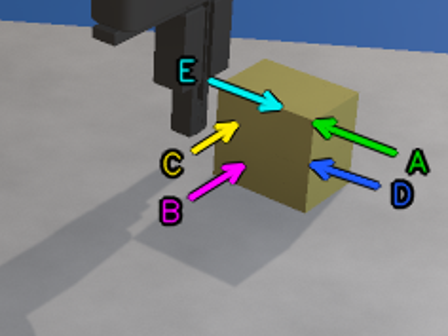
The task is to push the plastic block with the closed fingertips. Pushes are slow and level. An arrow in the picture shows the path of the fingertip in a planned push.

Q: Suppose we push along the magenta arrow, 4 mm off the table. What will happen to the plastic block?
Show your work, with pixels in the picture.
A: The push goes from (191, 197) to (241, 166).
In the picture, it goes mostly right.
The center of mass is at (284, 134). Projected to the push's height, it's at (281, 170).
The push's line passes above the center of mass.
Pushing right, above the center of mass, turns it clockwise.
Answer: It slides, and turns clockwise by about 35° (seen from above).
